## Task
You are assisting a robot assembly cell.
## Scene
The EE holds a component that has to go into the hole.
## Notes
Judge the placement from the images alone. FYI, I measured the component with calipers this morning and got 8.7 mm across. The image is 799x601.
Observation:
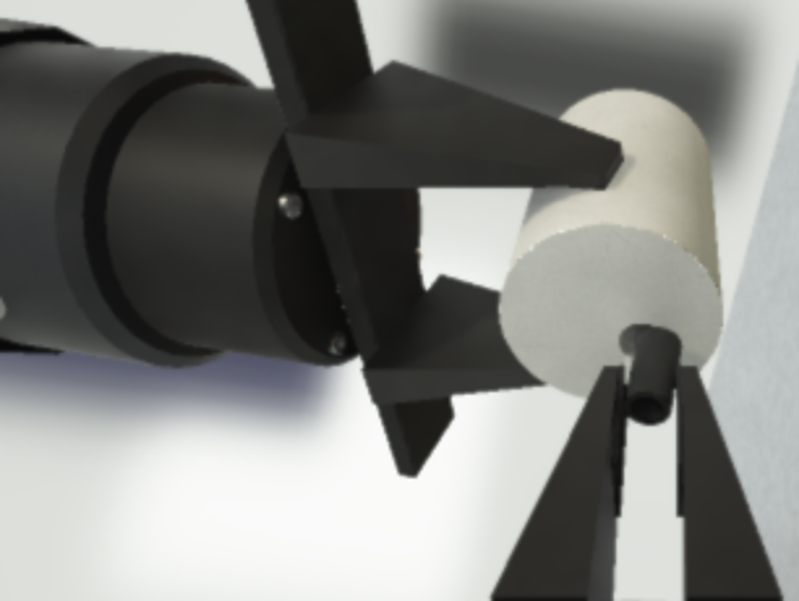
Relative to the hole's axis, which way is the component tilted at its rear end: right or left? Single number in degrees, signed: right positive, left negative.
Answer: -6
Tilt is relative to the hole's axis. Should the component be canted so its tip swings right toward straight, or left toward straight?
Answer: Left
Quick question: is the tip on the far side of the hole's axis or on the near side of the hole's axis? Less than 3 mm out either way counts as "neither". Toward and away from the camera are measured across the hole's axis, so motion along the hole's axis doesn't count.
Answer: neither
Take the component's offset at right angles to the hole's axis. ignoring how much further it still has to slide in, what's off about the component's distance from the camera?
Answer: it's too close
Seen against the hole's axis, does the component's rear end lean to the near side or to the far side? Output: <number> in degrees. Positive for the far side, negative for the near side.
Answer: 0
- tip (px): [659, 345]
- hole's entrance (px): [641, 341]
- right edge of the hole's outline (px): [664, 342]
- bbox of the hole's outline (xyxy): [618, 323, 664, 359]
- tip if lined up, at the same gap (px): [641, 348]
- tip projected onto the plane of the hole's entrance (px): [659, 338]
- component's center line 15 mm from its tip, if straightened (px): [658, 399]
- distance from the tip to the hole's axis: 3.6 mm
